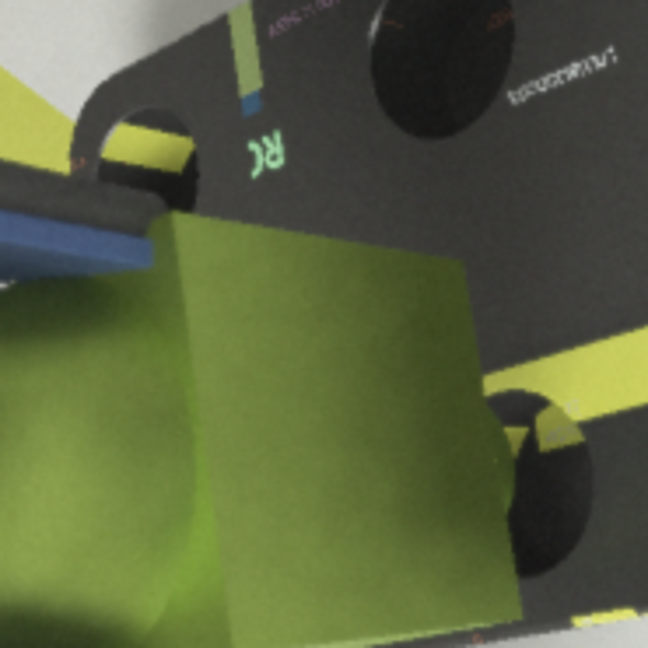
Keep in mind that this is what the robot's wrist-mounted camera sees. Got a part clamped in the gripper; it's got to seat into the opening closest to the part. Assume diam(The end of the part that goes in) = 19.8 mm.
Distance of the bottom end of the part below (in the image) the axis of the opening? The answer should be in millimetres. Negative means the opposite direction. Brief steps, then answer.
Tip at [447, 473], opening at [511, 483]
Gap along the axis ≈ 10.9 mm
Pushed straight in, it lands at [503, 473]
Its miss has a component of 10.0 px toward the top of the picture
Scale that way ≈ 8.37 px/mm
Offset = 10.0 / 8.37 = 1.2 mm
Final answer: -1.2

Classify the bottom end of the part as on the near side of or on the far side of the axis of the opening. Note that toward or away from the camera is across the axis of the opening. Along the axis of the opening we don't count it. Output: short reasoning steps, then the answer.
Tip at [447, 473], opening at [511, 483]
Gap along the axis ≈ 10.9 mm
Pushed straight in, it lands at [503, 473]
Its miss has a component of 7.5 px to the far side
Scale that way ≈ 6.81 px/mm
Offset = 7.5 / 6.81 = 1.1 mm
Final answer: Far side
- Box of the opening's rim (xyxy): [437, 389, 590, 577]
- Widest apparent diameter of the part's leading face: 164 px
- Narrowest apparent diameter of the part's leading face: 129 px
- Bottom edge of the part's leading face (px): [448, 555]
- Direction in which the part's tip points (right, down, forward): [0.62, 0.02, 0.78]
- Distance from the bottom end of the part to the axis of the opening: 1.6 mm
